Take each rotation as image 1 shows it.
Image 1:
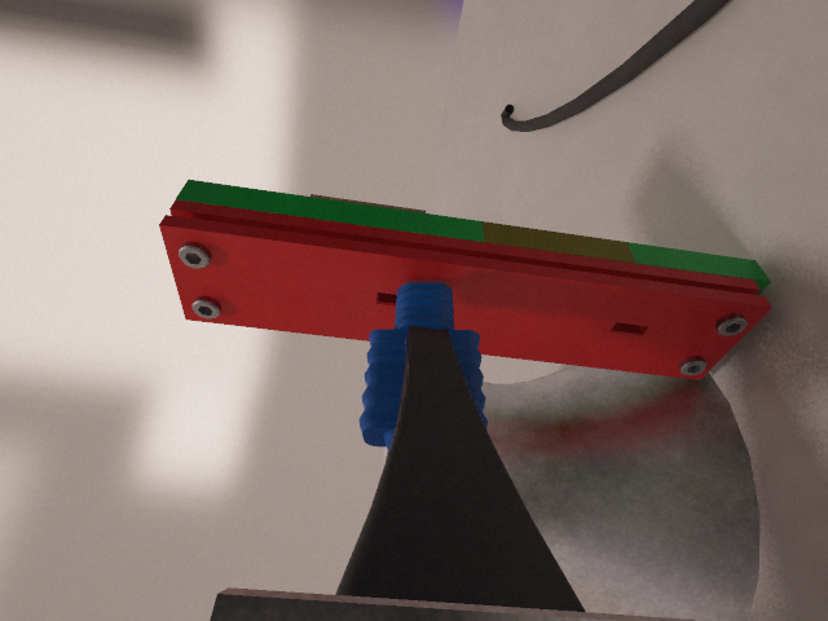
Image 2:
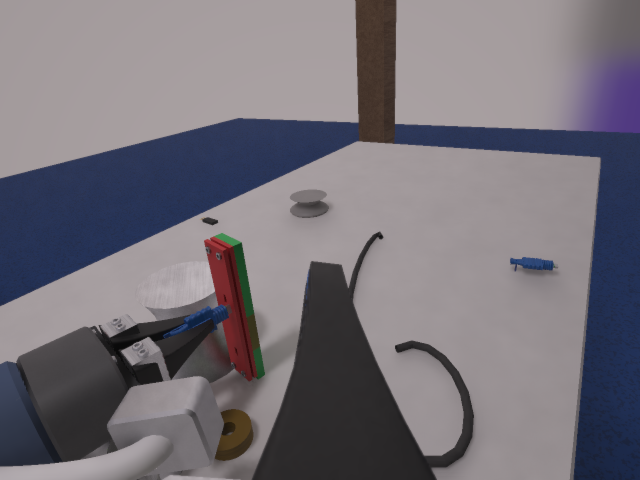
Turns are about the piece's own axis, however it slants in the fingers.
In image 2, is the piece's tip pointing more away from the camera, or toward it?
away
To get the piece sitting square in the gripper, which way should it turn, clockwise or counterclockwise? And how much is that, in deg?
clockwise, 9°
